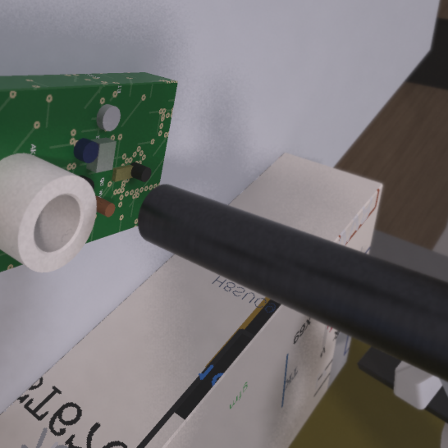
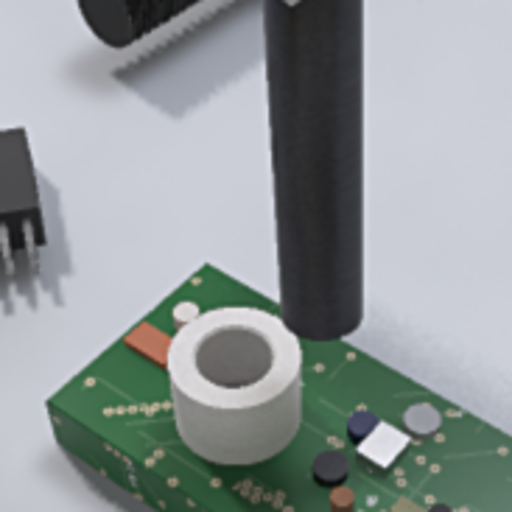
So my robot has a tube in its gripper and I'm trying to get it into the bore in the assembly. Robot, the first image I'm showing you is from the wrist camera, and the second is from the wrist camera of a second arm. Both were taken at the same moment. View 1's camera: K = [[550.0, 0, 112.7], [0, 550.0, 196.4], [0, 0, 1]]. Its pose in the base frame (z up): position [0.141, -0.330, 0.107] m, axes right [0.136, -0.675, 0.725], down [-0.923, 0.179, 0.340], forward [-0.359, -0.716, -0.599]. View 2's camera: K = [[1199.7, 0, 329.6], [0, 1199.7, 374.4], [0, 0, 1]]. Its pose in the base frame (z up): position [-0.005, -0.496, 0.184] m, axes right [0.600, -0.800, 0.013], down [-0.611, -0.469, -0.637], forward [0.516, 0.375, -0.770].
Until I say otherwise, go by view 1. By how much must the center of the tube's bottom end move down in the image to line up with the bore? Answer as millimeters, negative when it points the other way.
12
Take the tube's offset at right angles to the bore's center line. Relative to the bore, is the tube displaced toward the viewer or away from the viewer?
Away from the viewer
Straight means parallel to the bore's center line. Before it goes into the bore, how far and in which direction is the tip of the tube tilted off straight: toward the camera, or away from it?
8° away from the camera
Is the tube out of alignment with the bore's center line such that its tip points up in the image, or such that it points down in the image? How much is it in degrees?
Down, 1°
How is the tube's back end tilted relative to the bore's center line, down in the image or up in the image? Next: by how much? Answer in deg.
Up, 1°
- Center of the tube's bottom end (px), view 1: (159, 213)
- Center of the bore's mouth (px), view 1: (59, 224)
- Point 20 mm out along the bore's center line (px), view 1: (128, 262)
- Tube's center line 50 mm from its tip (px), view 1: (398, 310)
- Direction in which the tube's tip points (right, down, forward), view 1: [-0.66, -0.27, 0.70]
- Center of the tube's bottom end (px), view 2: (322, 314)
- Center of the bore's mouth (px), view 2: (234, 356)
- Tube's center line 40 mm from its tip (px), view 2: (315, 86)
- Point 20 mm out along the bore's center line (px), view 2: (228, 273)
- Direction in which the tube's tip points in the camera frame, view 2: [0.02, 0.74, 0.68]
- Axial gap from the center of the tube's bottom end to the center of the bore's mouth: 15 mm
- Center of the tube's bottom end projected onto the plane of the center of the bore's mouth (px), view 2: (321, 376)
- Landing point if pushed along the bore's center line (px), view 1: (108, 189)
